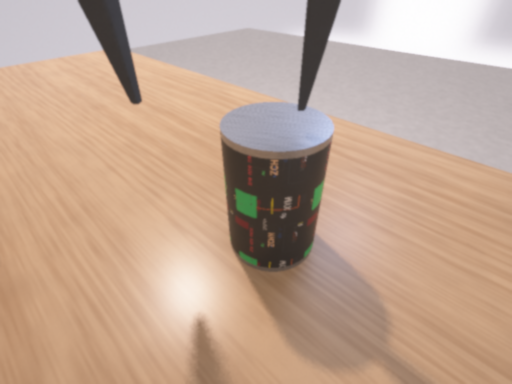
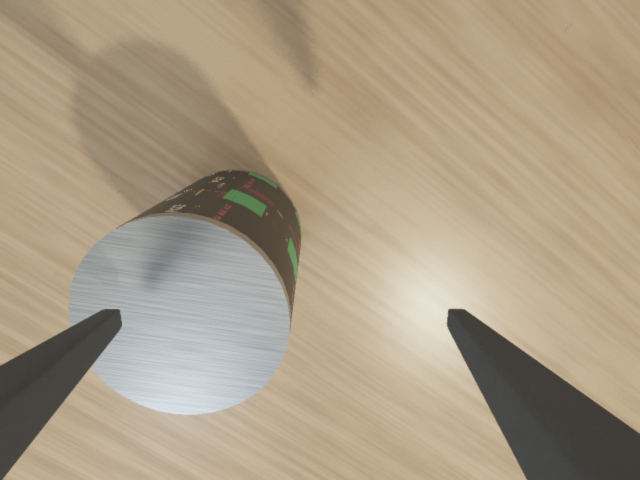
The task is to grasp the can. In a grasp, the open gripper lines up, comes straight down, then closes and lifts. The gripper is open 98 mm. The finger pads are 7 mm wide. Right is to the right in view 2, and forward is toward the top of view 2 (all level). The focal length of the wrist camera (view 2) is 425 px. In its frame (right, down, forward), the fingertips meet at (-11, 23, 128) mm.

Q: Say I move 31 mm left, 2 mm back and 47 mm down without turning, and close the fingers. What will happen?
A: It's held firmly, and lifts cleanly.

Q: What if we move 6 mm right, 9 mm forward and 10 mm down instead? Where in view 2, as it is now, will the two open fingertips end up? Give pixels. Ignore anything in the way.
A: (150, 277) and (459, 276)

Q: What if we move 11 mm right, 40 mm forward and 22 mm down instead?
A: (169, 172) and (473, 172)

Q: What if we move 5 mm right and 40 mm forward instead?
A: (120, 186) and (479, 186)
